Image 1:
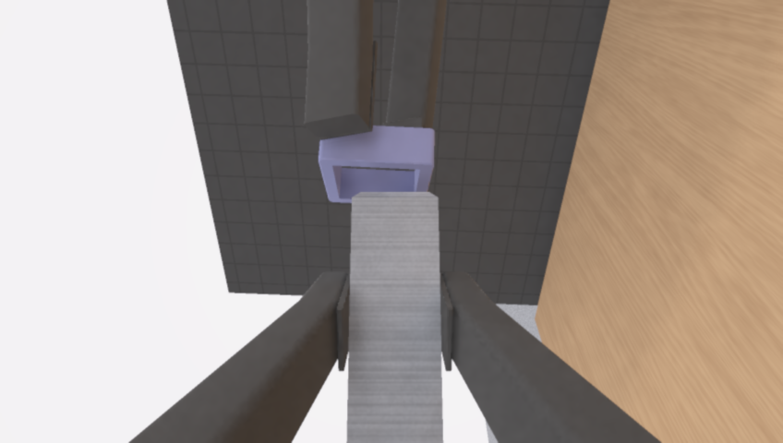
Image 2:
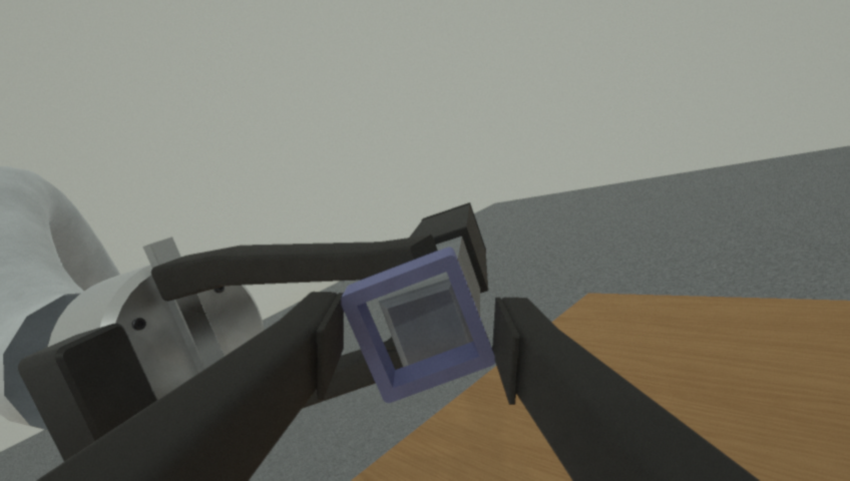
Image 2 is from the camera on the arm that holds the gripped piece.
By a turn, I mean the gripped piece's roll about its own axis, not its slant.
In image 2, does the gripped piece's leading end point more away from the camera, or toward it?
away

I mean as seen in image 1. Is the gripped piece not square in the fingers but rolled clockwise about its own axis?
yes

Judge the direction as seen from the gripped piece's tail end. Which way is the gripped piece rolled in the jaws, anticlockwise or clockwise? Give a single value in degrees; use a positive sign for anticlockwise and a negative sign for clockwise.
+23
